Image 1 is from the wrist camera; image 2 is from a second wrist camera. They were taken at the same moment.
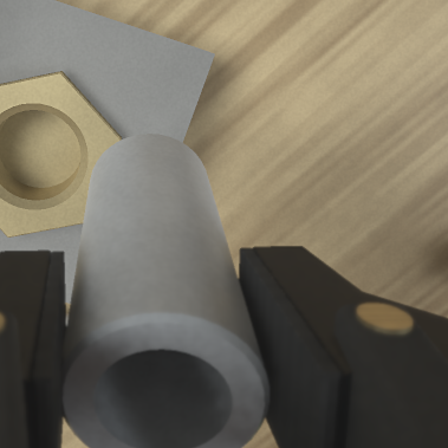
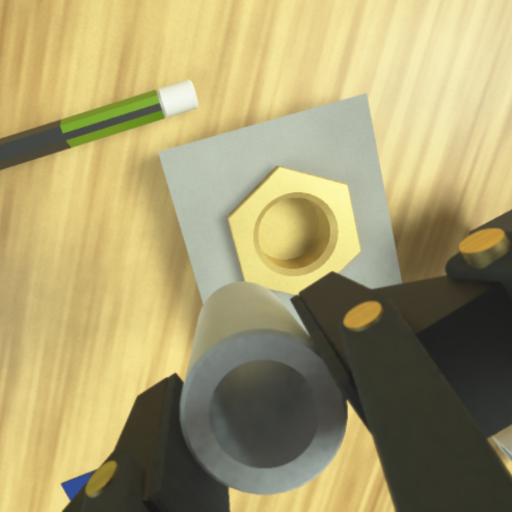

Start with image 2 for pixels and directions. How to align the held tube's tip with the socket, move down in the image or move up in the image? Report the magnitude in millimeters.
up, 16.4 mm
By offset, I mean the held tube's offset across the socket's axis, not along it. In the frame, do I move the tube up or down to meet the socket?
up
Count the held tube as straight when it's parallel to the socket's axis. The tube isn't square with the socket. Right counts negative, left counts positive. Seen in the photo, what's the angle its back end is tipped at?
5°
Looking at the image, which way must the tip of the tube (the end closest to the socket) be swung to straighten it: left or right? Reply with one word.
left
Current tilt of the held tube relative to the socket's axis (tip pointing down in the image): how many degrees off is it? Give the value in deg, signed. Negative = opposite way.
+11
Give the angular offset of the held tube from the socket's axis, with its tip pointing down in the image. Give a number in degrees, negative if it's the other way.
+11
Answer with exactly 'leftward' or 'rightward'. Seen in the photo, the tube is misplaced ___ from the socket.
leftward
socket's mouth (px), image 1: (33, 157)
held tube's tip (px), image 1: (148, 188)
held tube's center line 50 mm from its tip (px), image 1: (162, 400)
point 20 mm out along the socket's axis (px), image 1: (21, 177)
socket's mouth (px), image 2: (296, 235)
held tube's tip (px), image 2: (243, 326)
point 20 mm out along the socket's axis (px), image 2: (314, 249)
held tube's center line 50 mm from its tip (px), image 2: (263, 412)
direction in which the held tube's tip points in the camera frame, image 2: [0.02, -0.02, 1.00]
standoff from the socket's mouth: 34.1 mm
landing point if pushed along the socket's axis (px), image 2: (229, 284)
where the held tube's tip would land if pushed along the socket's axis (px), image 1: (139, 152)
